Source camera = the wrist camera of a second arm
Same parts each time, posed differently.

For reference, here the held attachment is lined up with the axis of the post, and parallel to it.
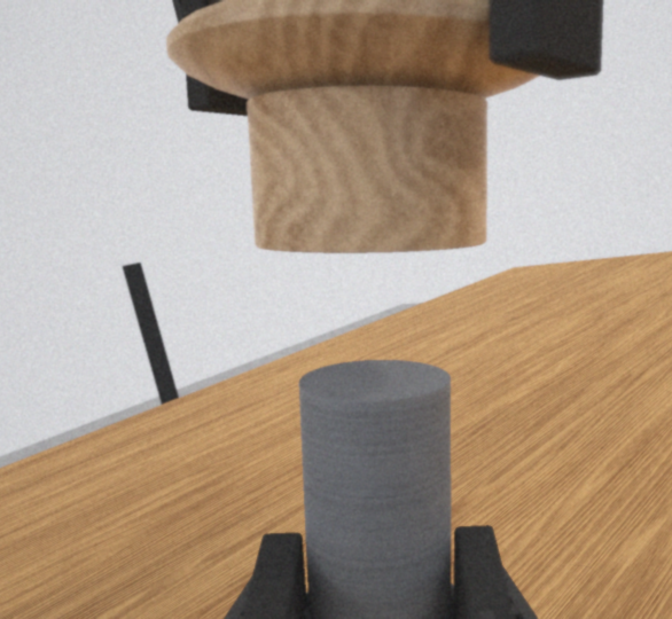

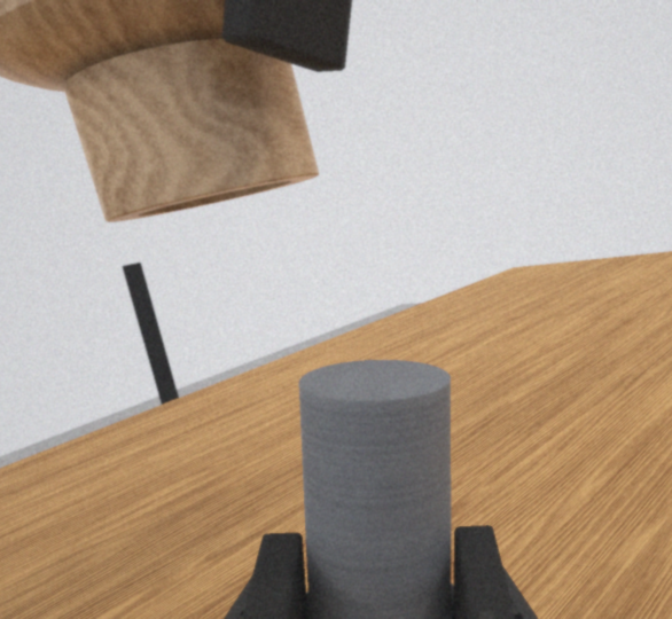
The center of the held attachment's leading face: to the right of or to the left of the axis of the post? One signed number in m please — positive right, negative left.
-0.025

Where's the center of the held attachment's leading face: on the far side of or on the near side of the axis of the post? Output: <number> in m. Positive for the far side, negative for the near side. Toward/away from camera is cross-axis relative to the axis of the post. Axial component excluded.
+0.015

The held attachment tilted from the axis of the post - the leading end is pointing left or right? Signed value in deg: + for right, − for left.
+12

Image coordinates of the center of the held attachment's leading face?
x=217, y=198

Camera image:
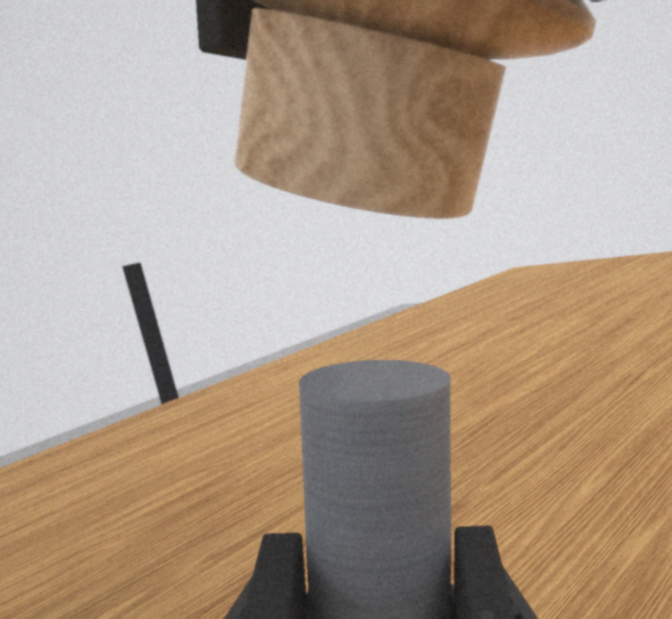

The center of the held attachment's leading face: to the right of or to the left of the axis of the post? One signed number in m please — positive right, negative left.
-0.002

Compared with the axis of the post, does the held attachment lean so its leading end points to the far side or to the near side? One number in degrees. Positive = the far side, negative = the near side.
+10

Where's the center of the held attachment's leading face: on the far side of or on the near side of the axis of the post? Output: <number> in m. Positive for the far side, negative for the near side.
-0.002

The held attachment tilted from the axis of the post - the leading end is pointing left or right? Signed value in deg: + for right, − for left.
-12

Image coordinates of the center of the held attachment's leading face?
x=356, y=186
